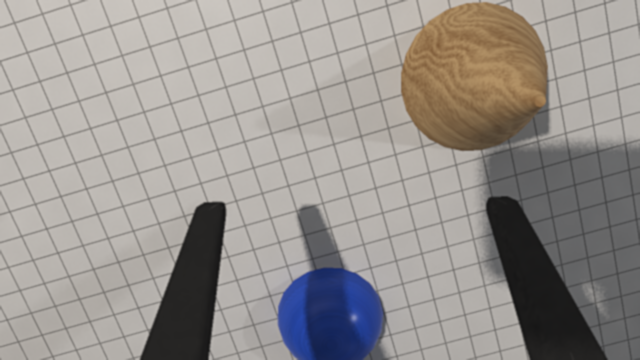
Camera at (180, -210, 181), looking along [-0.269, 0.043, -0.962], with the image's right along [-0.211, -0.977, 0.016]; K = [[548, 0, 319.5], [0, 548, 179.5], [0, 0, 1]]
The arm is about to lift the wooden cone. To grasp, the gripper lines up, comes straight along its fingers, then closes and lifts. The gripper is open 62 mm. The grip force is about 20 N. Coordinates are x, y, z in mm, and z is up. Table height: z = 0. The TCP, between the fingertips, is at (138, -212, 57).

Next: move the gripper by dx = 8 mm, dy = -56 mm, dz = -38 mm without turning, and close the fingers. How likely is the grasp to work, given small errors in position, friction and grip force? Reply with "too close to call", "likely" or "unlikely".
too close to call
